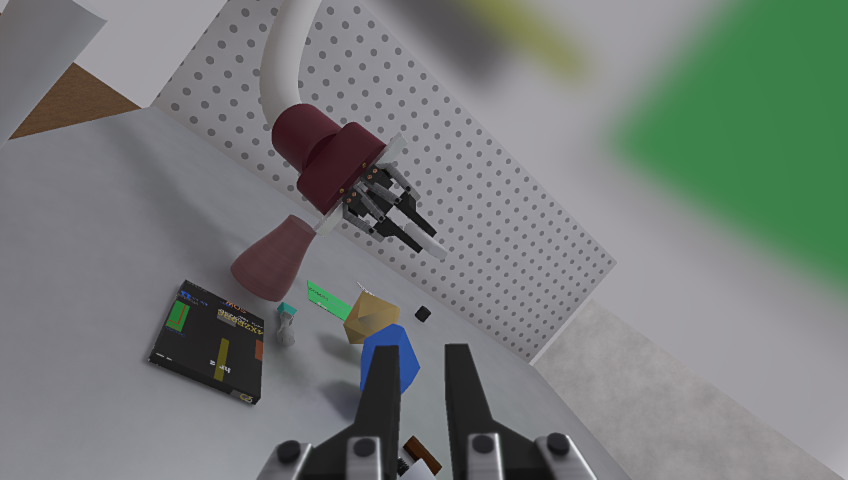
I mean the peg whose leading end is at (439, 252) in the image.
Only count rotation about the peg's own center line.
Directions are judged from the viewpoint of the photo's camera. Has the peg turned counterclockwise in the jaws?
Yes

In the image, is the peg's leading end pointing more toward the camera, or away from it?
Toward
